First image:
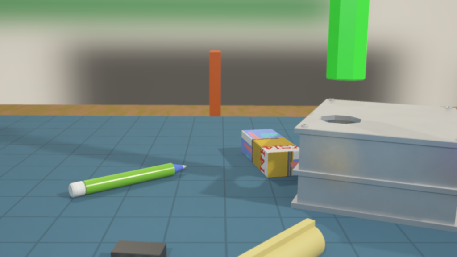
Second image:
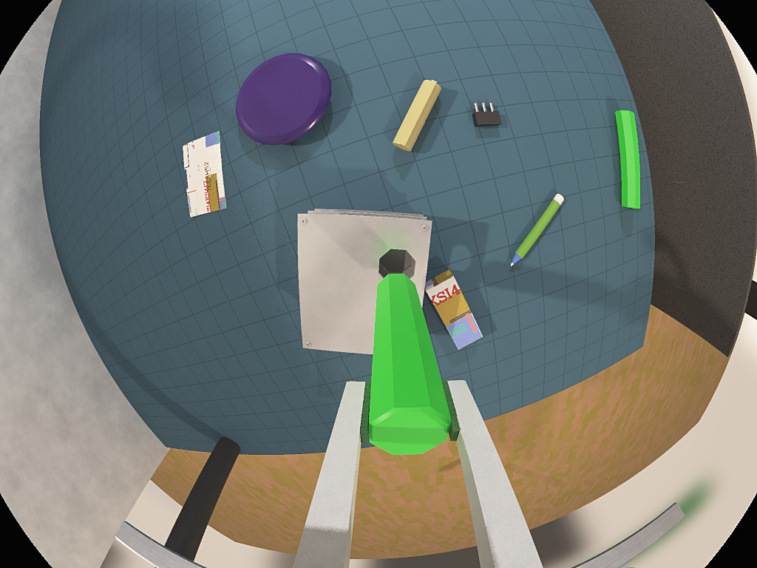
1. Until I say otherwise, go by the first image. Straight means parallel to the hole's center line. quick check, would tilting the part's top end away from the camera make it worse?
yes
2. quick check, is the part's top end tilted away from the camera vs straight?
yes
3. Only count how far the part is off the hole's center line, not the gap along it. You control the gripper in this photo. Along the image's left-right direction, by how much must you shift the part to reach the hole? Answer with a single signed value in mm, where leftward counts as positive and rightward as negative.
+2 mm
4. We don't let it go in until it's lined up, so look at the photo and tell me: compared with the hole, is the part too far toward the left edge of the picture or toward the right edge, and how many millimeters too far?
Toward the right edge, 2 mm
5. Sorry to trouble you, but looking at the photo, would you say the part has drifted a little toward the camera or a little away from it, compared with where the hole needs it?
away
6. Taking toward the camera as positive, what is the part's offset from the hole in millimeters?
-9 mm
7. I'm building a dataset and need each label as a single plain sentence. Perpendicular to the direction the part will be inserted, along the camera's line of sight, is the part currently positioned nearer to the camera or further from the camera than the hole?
It is positioned further from the camera.
